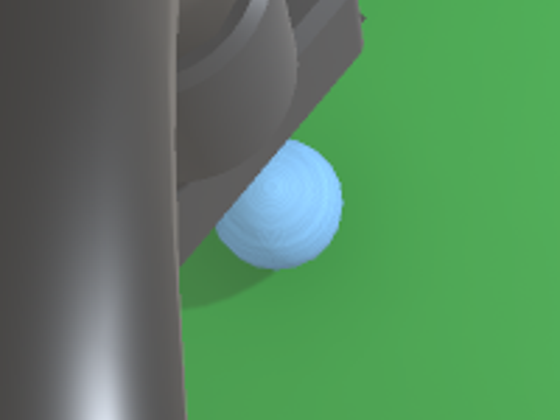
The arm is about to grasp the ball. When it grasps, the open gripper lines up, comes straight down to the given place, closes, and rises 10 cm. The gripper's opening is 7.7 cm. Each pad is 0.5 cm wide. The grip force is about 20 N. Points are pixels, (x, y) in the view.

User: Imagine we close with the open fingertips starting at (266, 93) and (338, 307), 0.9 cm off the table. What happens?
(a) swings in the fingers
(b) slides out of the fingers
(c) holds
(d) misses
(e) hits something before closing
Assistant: c
